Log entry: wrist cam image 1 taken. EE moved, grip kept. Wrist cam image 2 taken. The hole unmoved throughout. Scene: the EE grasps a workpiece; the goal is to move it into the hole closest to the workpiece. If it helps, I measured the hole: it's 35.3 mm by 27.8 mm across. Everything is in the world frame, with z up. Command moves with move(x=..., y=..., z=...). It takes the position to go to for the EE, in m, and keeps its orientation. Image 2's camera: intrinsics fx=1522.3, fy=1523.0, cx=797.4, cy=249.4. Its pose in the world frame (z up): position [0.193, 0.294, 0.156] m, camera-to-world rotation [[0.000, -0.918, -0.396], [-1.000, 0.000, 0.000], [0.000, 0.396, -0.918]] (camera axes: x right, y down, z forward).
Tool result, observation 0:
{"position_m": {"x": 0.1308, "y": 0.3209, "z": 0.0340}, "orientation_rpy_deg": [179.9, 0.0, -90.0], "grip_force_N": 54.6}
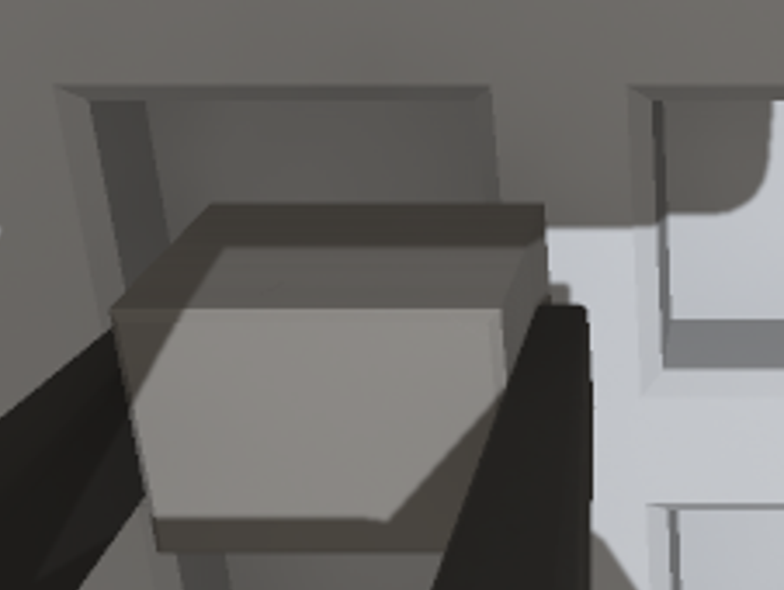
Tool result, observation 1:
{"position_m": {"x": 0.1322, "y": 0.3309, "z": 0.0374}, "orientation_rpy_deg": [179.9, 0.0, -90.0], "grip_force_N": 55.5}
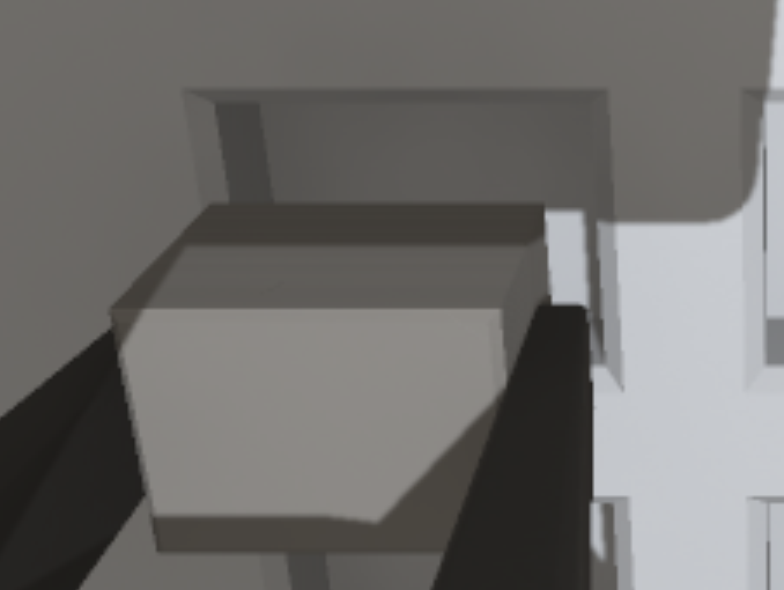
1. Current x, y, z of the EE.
{"x": 0.1322, "y": 0.3309, "z": 0.0374}
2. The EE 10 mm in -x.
move(x=0.1222, y=0.3309, z=0.0374)
